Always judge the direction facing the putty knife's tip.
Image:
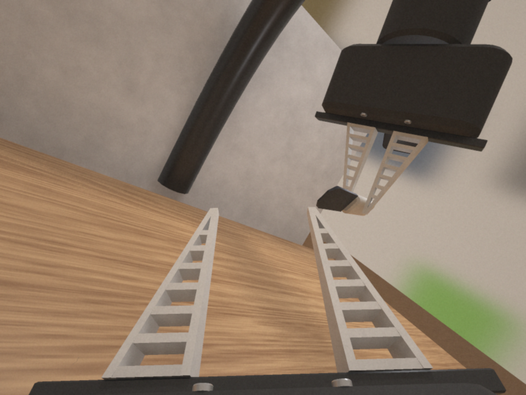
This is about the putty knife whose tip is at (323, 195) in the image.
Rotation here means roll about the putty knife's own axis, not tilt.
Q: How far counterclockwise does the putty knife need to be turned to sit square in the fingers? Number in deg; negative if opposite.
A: 26
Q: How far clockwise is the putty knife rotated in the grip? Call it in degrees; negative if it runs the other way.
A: 26
